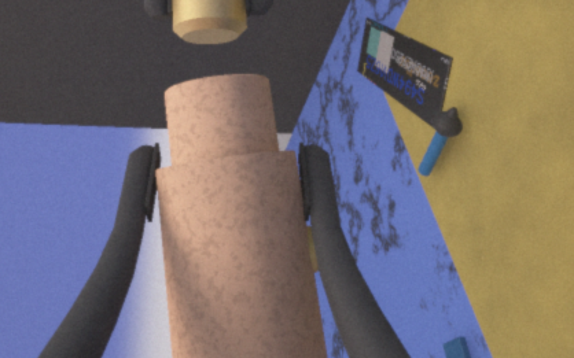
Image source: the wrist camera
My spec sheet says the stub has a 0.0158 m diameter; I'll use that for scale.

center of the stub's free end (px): (210, 36)
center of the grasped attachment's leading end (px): (217, 86)
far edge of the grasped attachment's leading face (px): (217, 95)
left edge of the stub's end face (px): (182, 37)
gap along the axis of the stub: 11.2 mm
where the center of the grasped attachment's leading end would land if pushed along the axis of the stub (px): (215, 34)
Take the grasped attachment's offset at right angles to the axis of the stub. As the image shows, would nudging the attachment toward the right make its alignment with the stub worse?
Yes
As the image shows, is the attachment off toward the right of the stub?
Yes
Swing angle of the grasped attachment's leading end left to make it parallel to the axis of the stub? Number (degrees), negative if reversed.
-4.8
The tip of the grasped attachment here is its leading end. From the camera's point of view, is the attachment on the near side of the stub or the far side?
The near side.
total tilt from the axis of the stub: 4.8°
